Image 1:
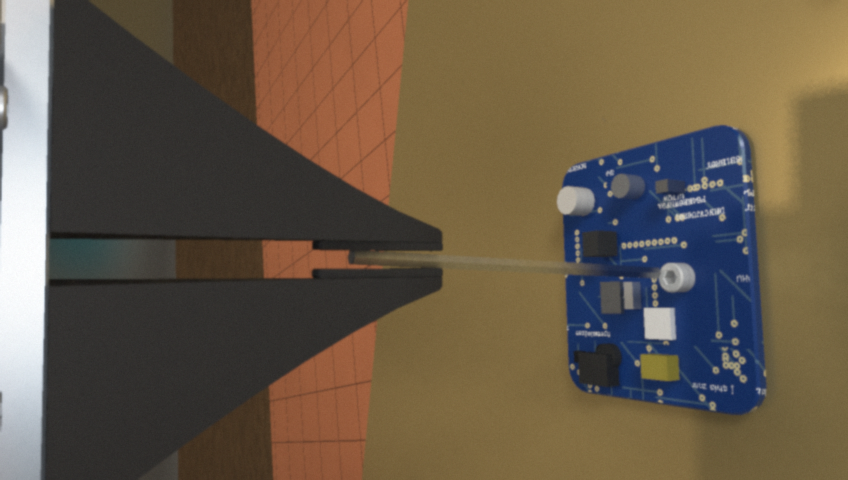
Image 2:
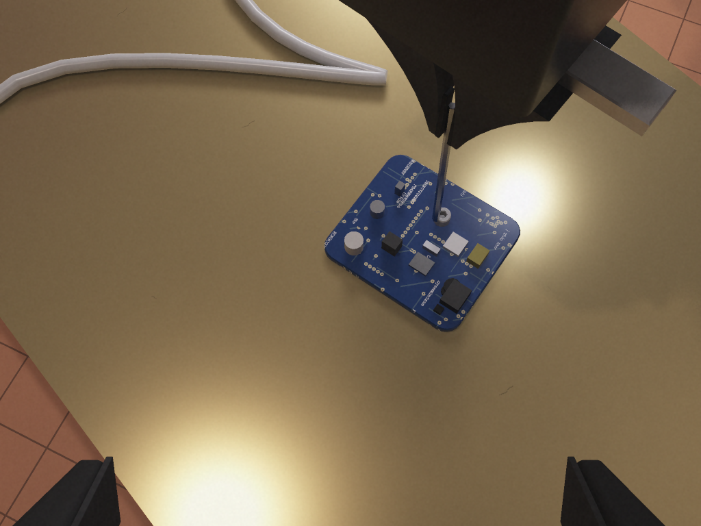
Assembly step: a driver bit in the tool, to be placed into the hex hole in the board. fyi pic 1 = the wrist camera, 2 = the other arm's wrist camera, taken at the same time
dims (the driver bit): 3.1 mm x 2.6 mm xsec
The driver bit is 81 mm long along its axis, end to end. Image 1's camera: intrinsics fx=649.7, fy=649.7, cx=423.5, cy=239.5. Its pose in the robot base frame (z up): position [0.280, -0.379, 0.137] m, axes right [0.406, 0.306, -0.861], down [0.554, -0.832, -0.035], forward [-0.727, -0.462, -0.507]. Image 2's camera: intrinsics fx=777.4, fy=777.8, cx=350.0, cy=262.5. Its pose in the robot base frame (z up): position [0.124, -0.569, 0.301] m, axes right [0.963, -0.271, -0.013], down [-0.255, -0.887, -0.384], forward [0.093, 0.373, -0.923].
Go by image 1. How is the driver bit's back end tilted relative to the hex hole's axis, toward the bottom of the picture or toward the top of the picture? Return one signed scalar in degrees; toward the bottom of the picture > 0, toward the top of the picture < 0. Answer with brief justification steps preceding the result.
Tip at [656, 273]
50 mm back along its center line: [490, 264]
If it were straight, that would be at [490, 270]
The difference has a component of 6.4 px toward the top of the picture
At about 4.9 px/mm, that's 6.4 / 4.9 = 1.3 mm
Its back end leans asin(1.3 / 50) = 1° that way, so its tip points toward the bottom of the picture
=> -1

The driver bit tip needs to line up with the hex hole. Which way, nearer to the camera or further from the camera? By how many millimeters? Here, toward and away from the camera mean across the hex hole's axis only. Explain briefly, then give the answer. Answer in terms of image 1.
Image 1: tip at [656, 273], hex hole at [669, 277]
Image 2: tip at [435, 219], hex hole at [442, 214]
Let g be the gap along the axis, d the offset away from image 1's camera, and s the offset downward in image 1
s ≈ -1.0 mm
In image 1 it looks 3.0 mm out along the axis: 0.63 g + 0.78 d = 3.0
In image 2 it looks -2.5 mm out along the axis: 0.45 g - 0.81 d - 0.38 s = -2.5
Solving: g = 0.2 mm, d = 3.7 mm
=> nearer, 3.7 mm

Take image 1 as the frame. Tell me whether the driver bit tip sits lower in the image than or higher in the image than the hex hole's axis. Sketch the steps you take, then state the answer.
Tip at [656, 273], hex hole at [669, 277]
Gap along the axis ≈ 0.2 mm
Pushed straight in, it lands at [657, 273]
Its miss has a component of 4.2 px toward the top of the picture
Scale that way ≈ 4.16 px/mm
Offset = 4.2 / 4.16 = 1.0 mm
=> higher

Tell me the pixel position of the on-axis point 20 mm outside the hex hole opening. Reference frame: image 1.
[609, 276]

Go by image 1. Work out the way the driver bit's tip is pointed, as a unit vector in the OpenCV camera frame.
[0.86, 0.06, 0.50]

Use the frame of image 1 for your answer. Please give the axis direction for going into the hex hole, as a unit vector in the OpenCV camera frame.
[0.86, 0.04, 0.51]

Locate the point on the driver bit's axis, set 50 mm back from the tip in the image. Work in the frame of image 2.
[444, 156]

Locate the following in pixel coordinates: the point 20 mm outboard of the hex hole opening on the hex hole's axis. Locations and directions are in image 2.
[447, 192]

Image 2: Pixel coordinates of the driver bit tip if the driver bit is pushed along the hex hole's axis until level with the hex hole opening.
[435, 219]
